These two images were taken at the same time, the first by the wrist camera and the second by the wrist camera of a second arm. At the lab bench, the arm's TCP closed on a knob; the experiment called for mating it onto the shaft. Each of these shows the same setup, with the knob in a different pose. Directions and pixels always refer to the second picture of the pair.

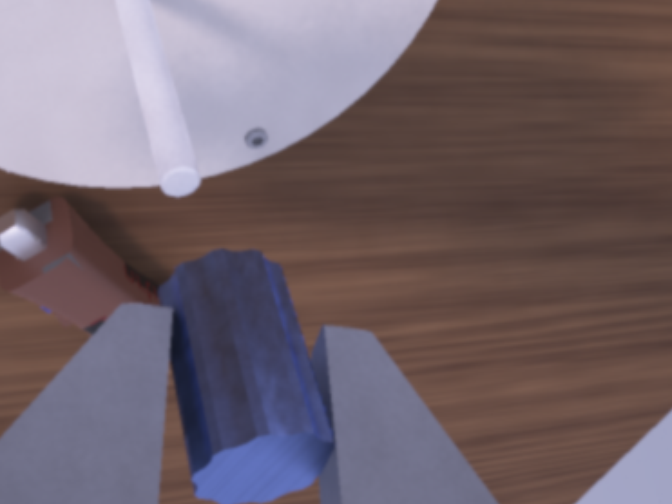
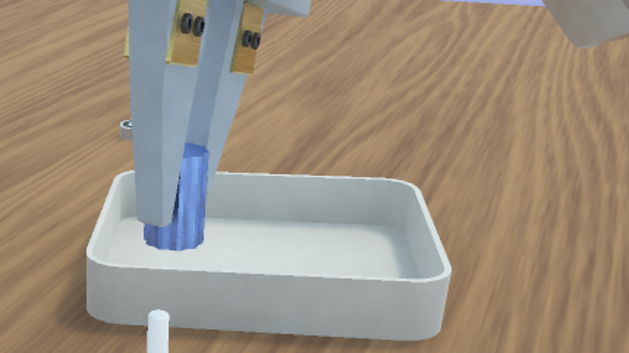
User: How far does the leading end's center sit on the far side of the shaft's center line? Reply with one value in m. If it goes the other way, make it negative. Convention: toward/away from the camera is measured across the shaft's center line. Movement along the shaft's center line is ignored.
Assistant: -0.0015

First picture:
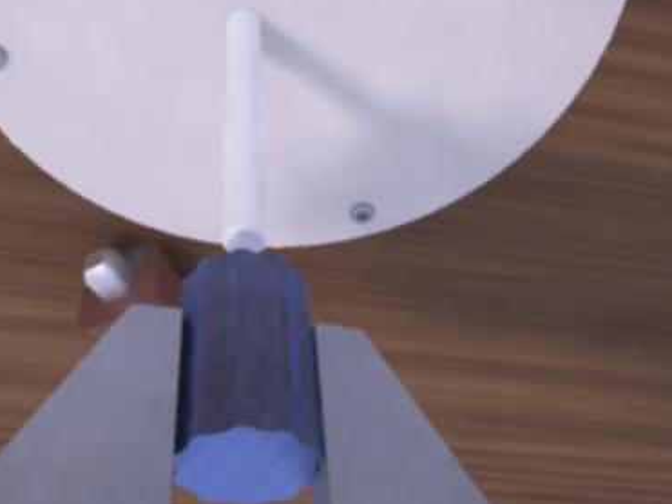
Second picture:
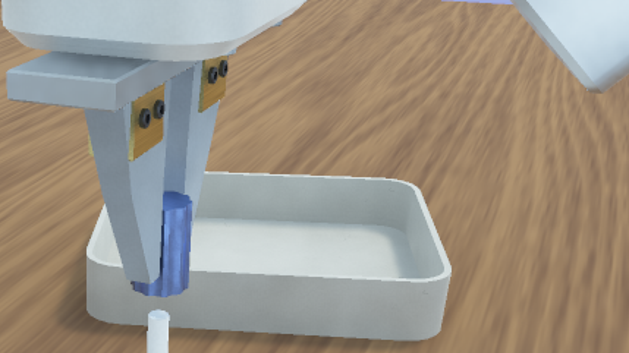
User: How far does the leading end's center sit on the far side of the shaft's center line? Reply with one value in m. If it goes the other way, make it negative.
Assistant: 0.0000

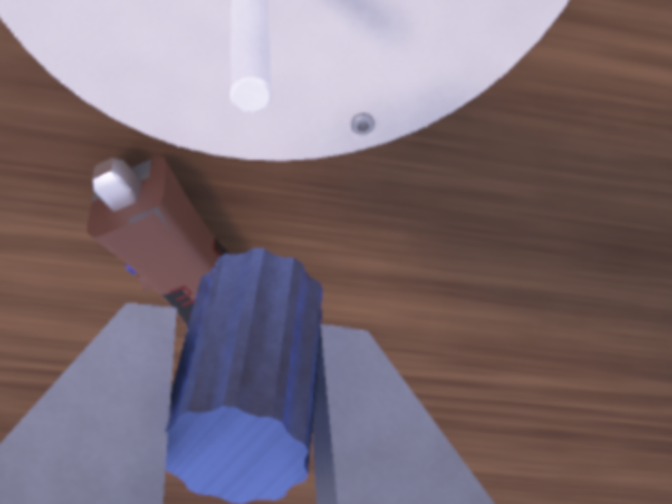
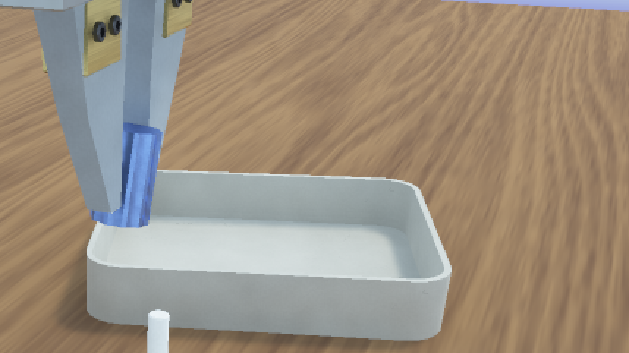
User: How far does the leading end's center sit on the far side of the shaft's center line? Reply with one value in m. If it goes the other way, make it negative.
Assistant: 0.0013
